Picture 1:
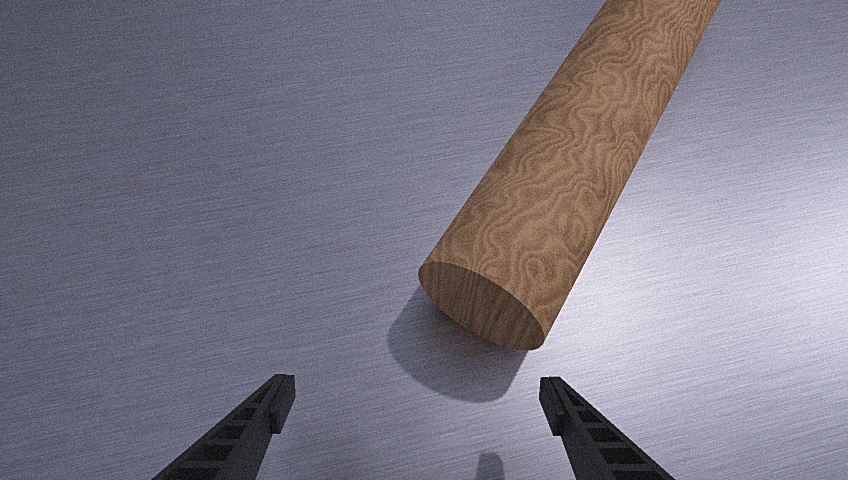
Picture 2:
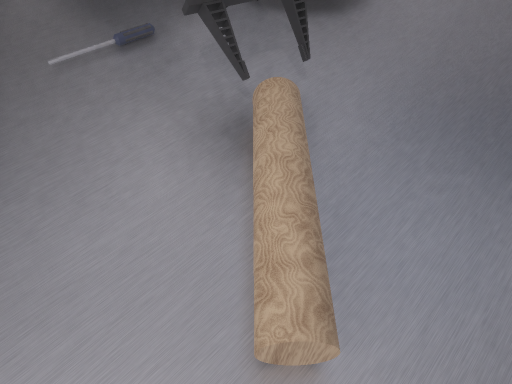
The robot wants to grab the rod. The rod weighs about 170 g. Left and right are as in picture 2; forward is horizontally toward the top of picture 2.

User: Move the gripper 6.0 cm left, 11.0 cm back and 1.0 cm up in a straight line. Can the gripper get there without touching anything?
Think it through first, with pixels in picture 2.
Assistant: Path of the gripper's tip: (277, 69) to (197, 140)
Height above the table: 3.0 cm to 4.1 cm
After 5.2 cm, a finger hits the rod at (282, 81).
Answer: No.
